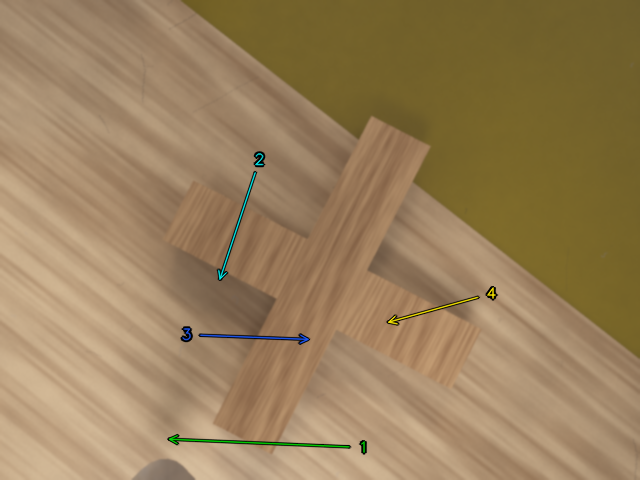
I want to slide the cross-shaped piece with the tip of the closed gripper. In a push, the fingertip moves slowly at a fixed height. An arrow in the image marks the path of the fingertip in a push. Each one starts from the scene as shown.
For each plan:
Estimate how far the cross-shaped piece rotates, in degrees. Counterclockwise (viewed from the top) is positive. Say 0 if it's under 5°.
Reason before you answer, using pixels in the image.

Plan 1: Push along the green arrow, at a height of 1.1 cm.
Center of mass: (321, 282)
Path: (349, 446) to (169, 439)
Looking along the push, its line passes 7.5 cm left of the center of mass.
Pushing on the left turns it clockwise.
Answer: -15

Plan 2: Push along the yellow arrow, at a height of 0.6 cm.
Center of mass: (321, 282)
Path: (478, 297) to (388, 322)
Looking along the push, its line passes 2.7 cm left of the center of mass.
Pushing on the left turns it clockwise.
Answer: -18
